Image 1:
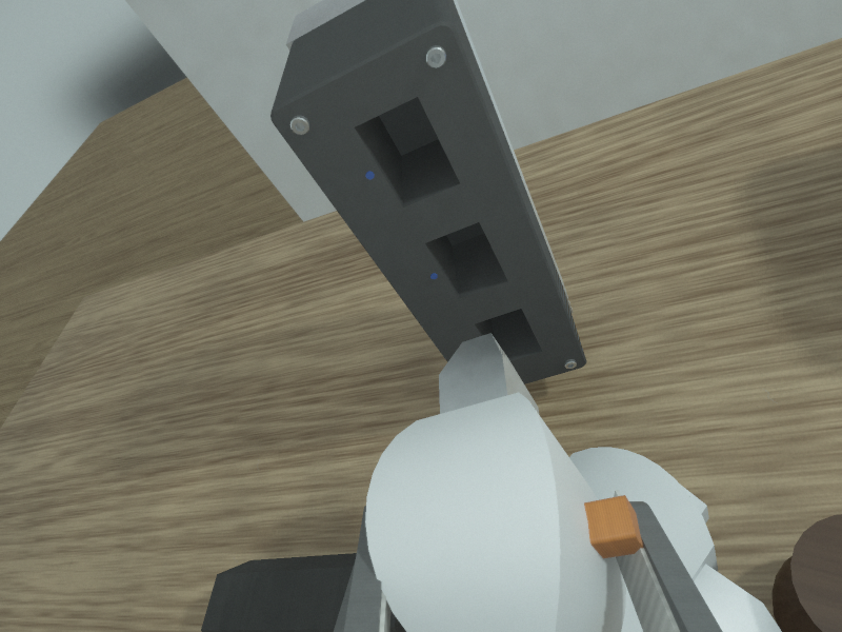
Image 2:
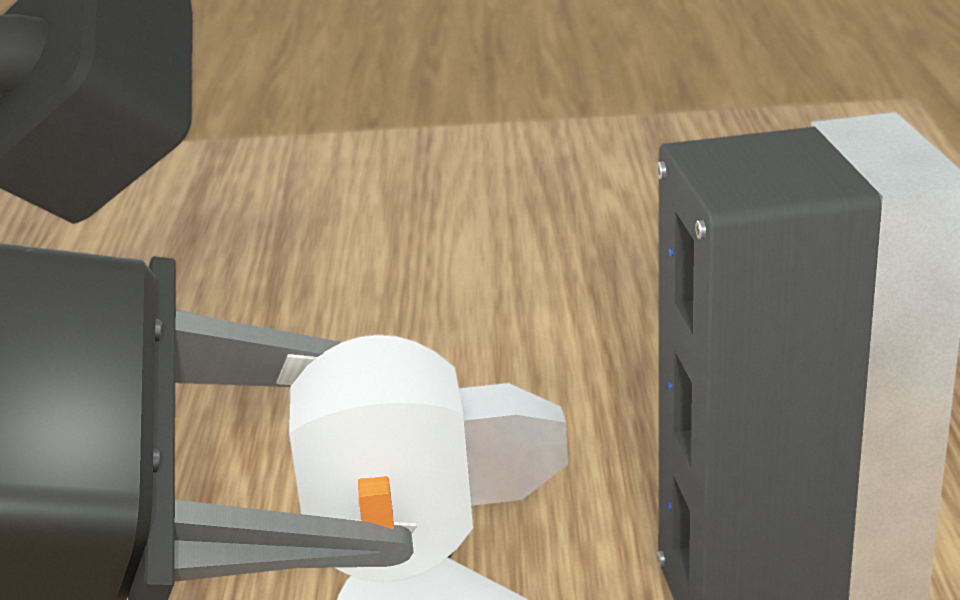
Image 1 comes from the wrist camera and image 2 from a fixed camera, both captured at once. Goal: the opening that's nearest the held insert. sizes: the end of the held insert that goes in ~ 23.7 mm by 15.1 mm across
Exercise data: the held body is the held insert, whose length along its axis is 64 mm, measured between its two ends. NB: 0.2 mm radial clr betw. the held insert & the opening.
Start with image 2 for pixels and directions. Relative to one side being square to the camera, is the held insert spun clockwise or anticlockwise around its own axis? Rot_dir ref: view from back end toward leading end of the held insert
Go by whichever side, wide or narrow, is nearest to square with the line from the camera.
Clockwise
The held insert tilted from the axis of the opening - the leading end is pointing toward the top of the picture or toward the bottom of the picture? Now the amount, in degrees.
1.1° down
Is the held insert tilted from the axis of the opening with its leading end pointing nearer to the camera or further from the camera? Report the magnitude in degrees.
2.2° nearer
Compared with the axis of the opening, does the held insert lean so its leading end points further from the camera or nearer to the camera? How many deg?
2.2° nearer
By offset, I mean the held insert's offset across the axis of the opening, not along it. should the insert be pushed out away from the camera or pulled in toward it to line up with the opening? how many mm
pulled in toward the camera, 1.6 mm
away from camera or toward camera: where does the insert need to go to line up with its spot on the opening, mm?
toward camera, 1.6 mm
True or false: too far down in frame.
True
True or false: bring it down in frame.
False
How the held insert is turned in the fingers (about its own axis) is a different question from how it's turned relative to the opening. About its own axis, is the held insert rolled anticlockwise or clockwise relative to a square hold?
Anticlockwise
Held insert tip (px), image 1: (485, 350)
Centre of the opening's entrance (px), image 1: (468, 263)
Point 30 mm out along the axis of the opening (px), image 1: (481, 346)
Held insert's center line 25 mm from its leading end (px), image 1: (496, 442)
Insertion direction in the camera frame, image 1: [-0.04, -0.74, 0.67]
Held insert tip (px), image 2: (564, 435)
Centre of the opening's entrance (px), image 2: (682, 408)
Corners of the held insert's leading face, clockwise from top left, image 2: (561, 406), (565, 422), (568, 464), (563, 448)
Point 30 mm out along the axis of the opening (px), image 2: (561, 424)
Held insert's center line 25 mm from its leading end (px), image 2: (461, 447)
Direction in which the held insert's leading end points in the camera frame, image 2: [0.99, -0.11, 0.06]
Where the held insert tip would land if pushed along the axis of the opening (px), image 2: (682, 419)
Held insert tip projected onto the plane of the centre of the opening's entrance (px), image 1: (472, 270)
